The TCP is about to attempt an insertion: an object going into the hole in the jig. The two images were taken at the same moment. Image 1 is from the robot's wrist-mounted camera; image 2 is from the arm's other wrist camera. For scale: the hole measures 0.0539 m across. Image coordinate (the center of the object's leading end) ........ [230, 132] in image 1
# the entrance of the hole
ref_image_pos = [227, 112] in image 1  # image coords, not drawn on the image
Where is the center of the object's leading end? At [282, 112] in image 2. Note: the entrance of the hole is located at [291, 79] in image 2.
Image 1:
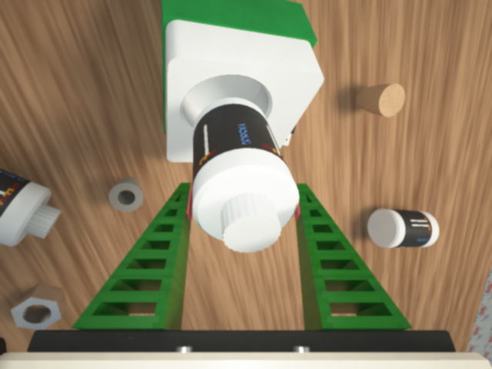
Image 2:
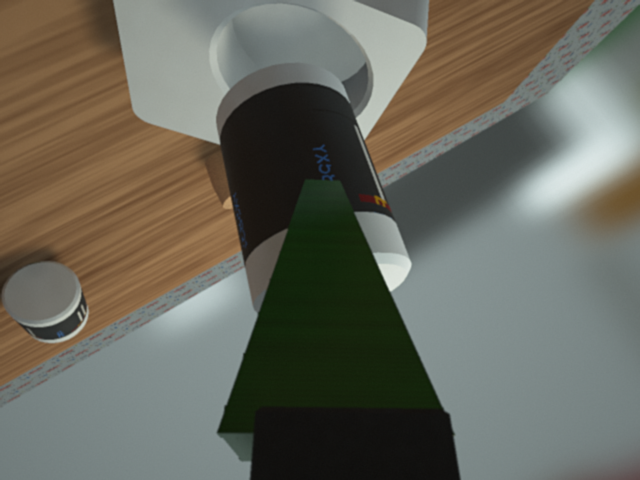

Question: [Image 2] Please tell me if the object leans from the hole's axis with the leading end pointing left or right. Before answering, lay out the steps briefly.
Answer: Leading end at [282, 112]
20 mm back along its center line: [296, 160]
If it were straight, that would be at [270, 161]
The difference has a component of 24.5 px right
At about 3.17 px/mm, that's 24.5 / 3.17 = 7.7 mm
Its back end leans asin(7.7 / 20) = 23° that way, so its leading end points left
So: left
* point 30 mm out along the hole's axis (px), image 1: [234, 152]
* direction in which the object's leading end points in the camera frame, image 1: [-0.15, -0.64, 0.75]
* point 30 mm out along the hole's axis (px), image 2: [274, 147]
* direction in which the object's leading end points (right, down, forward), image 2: [-0.26, -0.88, 0.40]
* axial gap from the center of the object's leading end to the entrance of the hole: 15.3 mm
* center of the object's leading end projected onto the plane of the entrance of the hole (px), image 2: [290, 79]
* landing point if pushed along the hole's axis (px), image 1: [227, 112]
